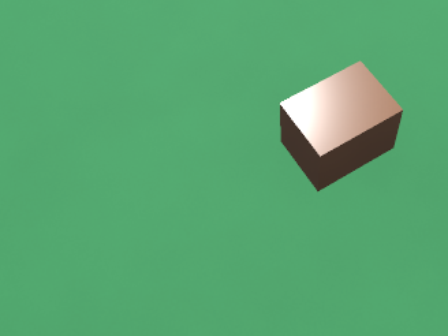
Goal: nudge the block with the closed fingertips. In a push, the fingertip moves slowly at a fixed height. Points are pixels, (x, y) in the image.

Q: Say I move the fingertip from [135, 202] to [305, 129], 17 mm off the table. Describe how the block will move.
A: It slides along with almost no turn.
